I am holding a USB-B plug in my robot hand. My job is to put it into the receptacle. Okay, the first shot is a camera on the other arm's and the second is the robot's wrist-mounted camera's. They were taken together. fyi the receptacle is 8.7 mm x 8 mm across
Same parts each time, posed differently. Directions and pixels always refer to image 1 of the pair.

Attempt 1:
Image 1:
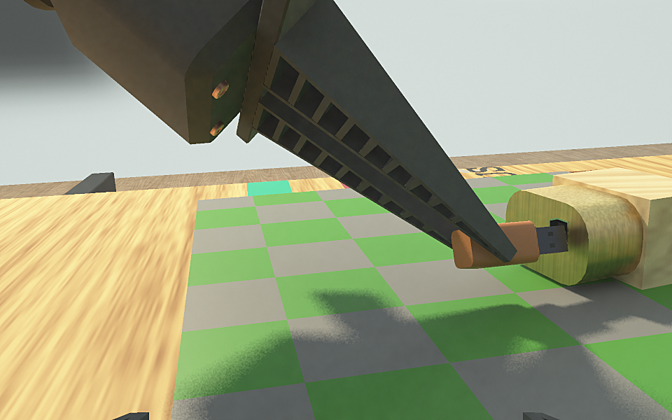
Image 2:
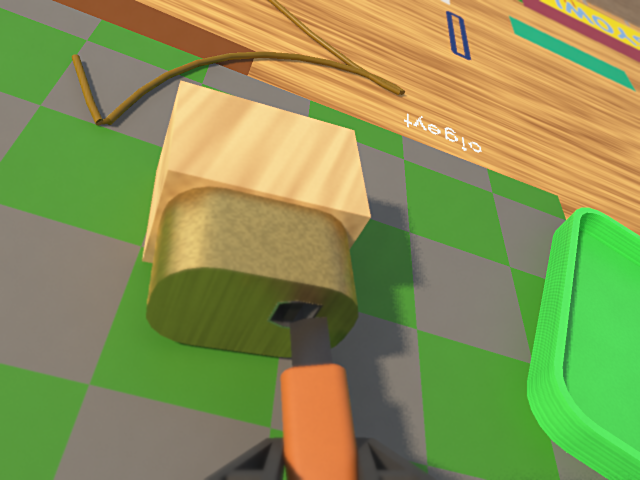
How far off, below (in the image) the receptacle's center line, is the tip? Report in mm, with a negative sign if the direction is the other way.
+2.1

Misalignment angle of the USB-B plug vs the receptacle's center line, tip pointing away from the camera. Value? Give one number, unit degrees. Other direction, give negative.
+1

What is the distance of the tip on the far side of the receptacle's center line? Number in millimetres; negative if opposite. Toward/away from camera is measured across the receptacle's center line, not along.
-2.8

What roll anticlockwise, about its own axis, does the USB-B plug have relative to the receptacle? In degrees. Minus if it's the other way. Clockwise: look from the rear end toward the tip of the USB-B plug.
+22
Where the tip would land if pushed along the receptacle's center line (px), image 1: [565, 238]
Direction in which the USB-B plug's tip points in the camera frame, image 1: [0.95, -0.06, 0.32]

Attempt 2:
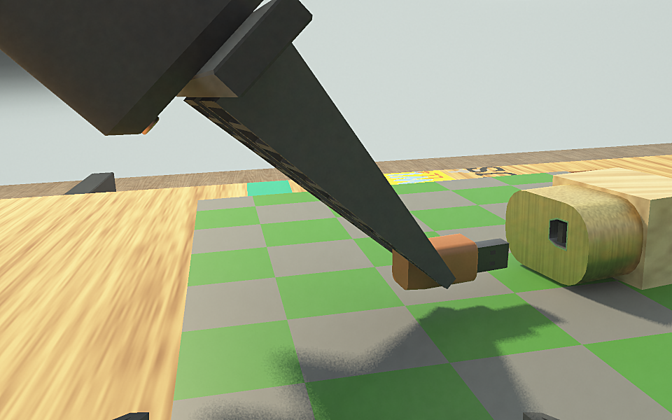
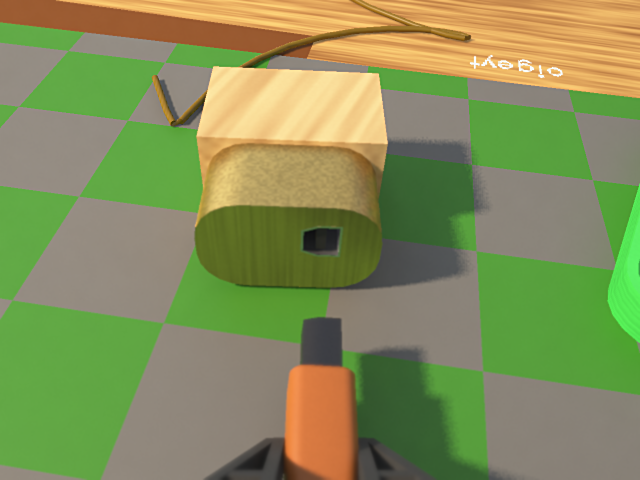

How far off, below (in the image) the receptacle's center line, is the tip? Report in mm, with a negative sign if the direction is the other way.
+2.9

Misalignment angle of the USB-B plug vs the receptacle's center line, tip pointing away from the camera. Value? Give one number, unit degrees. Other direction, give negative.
0

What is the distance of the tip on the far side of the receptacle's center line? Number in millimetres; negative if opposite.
+1.1

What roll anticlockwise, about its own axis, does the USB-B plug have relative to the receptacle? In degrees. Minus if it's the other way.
-3
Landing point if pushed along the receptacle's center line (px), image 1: [557, 242]
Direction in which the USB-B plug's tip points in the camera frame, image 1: [0.94, -0.12, 0.31]
